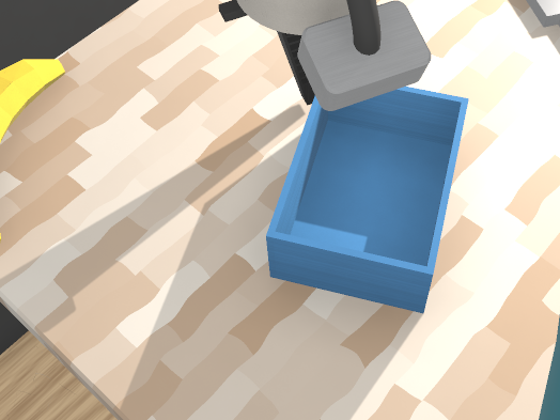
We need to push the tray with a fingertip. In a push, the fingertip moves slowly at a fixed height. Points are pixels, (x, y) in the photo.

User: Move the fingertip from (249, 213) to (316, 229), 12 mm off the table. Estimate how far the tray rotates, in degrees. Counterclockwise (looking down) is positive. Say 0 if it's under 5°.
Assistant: 17
